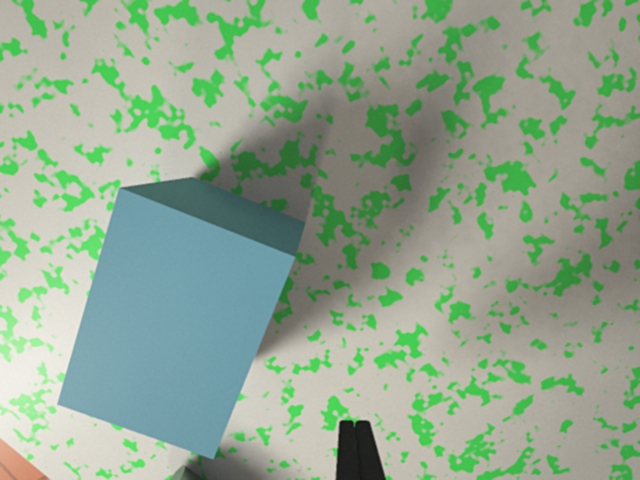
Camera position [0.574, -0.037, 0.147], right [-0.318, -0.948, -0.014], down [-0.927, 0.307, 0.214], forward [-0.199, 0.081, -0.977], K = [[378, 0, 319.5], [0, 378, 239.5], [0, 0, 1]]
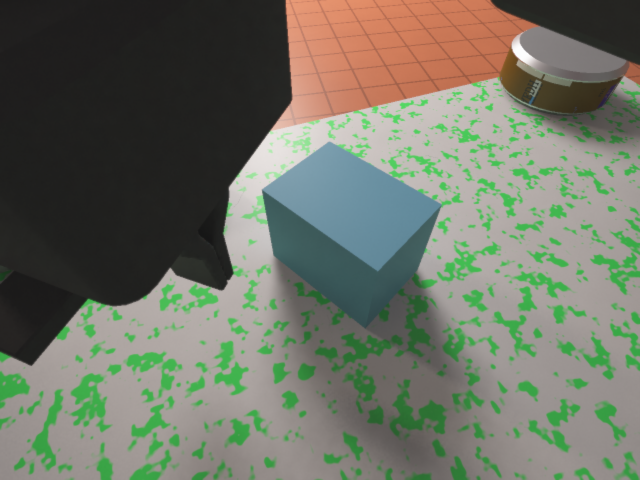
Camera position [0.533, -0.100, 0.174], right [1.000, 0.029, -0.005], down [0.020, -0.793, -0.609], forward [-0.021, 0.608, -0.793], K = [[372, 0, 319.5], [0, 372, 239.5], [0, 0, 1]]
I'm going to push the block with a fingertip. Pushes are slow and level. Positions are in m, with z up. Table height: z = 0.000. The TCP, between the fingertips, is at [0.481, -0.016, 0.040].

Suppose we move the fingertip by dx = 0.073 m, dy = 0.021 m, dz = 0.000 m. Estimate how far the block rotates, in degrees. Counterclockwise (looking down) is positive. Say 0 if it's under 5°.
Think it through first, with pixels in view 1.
The push goes from [354, 451] to [210, 268].
In view 1, it goes mostly up.
The center of mass is at [201, 298]. Projected to the push's height, it's at [187, 314].
The push's line passes right of the center of mass.
Pushing up, right of the center of mass, turns it counterclockwise.
Answer: 27
